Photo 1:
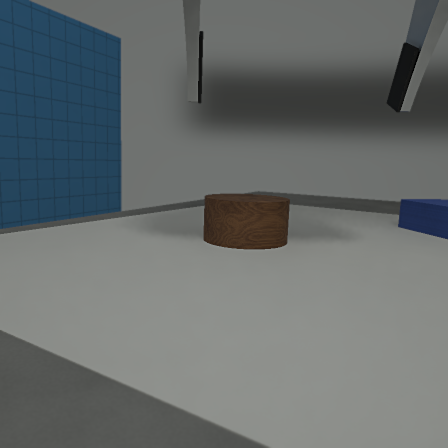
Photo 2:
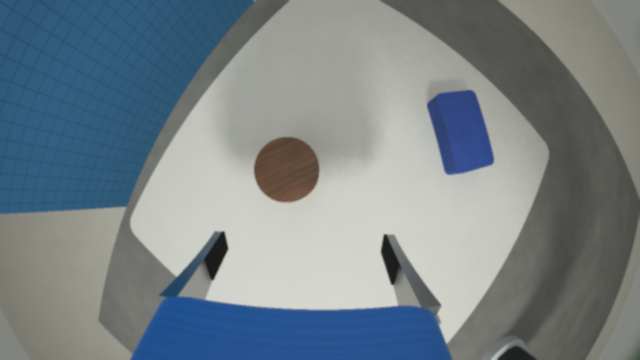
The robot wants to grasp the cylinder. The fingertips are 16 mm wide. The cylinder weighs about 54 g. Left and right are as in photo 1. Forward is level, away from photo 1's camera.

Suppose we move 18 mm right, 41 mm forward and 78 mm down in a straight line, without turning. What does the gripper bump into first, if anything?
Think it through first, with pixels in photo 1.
Path of the gripper's tip: (297, 103) to (306, 229)
Height above the table: 90 mm to 12 mm
After 69 mm, a finger hits the cylinder at (222, 200).
Answer: The cylinder
